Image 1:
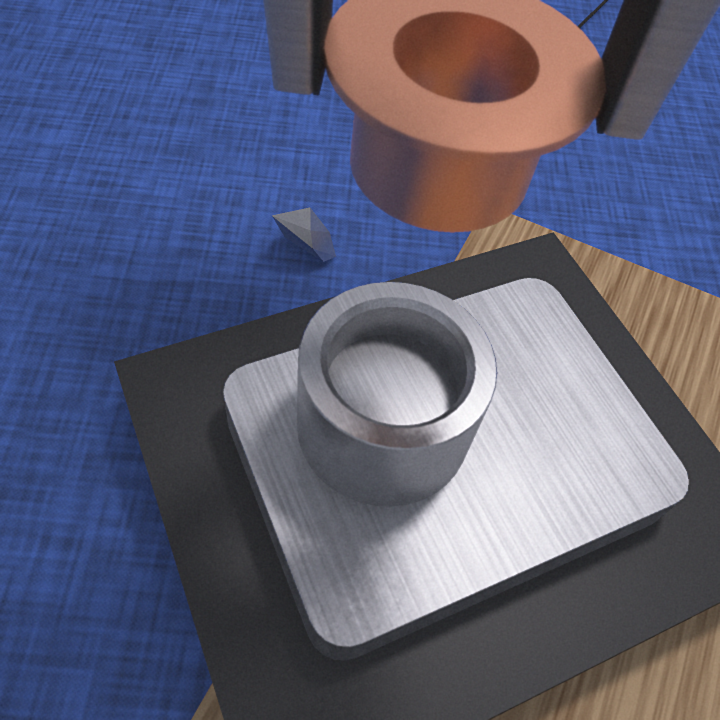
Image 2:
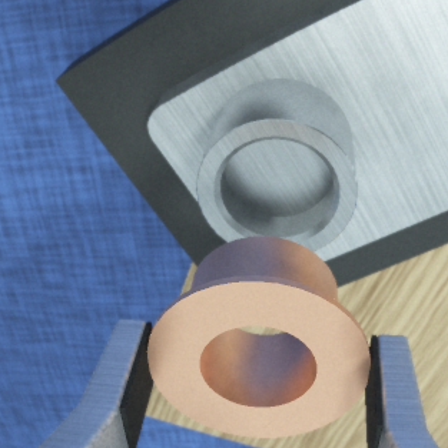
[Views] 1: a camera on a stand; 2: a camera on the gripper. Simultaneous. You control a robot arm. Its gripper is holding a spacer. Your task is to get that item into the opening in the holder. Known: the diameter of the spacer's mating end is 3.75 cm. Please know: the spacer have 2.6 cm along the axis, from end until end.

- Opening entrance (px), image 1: (398, 358)
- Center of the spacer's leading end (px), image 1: (439, 164)
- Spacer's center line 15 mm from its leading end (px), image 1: (454, 104)
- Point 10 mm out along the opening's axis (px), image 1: (403, 338)
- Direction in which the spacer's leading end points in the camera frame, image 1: [-0.09, 0.54, 0.84]
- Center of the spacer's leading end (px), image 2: (264, 296)
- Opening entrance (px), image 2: (276, 193)
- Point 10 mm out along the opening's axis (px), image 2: (275, 208)
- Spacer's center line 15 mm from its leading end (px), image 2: (260, 337)
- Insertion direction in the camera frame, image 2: [0.06, -0.62, 0.78]
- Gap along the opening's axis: 63 mm
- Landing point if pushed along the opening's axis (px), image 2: (277, 176)
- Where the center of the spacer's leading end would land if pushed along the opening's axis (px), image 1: (400, 339)
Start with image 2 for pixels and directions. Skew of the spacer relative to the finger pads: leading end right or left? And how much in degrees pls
1° left
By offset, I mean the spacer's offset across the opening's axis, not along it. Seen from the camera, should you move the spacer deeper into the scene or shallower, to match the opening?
Deeper
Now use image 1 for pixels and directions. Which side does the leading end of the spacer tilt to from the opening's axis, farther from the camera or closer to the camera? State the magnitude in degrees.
0°
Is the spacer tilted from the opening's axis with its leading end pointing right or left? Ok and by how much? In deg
1° left
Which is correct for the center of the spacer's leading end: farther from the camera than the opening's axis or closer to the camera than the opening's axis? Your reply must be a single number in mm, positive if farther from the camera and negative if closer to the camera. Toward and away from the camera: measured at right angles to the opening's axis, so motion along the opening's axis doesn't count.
7
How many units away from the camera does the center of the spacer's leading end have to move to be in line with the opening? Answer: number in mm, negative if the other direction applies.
-7
